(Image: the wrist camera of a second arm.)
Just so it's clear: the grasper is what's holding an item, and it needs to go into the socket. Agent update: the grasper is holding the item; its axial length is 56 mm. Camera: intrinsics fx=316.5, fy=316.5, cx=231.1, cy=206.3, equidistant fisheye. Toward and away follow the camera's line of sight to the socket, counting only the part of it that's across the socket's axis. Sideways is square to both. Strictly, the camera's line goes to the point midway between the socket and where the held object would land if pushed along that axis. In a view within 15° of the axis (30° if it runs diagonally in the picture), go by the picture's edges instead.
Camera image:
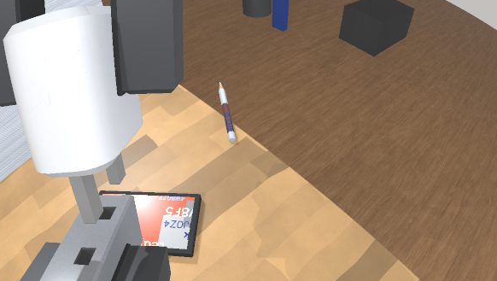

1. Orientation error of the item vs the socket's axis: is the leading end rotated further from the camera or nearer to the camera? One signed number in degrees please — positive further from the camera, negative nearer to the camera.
-1.5
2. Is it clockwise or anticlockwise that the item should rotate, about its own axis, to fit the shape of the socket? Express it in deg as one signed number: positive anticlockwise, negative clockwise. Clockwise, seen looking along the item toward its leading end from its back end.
1.6
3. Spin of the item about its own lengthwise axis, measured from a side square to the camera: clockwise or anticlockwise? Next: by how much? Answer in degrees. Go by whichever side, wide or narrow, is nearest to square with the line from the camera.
28.9 degrees clockwise
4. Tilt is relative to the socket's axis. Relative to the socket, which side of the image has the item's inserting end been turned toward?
Right
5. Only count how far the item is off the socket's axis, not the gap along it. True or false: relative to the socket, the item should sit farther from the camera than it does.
False
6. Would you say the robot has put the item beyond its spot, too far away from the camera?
Yes
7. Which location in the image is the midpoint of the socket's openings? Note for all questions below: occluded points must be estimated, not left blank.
x=96, y=232
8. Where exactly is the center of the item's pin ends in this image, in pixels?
x=107, y=197
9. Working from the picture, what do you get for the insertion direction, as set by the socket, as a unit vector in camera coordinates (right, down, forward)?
[0.00, 0.83, 0.56]
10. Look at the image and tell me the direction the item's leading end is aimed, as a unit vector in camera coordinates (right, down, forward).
[0.04, 0.83, 0.56]
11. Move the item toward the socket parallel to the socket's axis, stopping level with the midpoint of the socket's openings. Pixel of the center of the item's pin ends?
x=113, y=222
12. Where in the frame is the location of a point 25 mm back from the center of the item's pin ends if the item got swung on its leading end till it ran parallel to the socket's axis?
x=91, y=122
